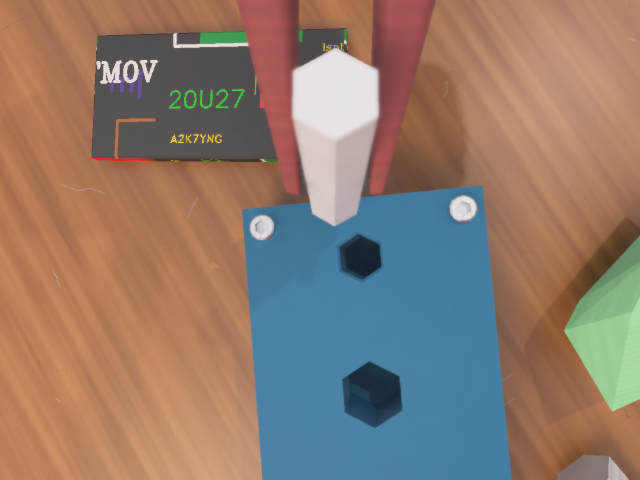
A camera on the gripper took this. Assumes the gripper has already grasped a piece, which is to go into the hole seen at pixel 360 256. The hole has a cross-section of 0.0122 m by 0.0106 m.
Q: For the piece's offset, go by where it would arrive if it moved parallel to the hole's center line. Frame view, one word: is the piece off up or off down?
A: up
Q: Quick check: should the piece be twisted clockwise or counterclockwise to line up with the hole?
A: counterclockwise
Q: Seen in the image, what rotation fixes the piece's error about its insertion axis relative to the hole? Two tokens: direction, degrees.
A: anticlockwise 5
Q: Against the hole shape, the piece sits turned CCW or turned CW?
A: CW
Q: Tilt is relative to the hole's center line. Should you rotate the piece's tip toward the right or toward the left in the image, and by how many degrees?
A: Toward the right, 6°
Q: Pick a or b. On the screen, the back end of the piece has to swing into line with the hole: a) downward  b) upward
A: a
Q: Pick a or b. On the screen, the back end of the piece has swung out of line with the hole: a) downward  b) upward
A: b
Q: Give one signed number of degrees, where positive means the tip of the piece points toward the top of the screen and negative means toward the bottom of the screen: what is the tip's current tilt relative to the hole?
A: -7
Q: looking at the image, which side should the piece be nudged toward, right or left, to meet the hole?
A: right
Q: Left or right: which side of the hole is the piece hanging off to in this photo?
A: left
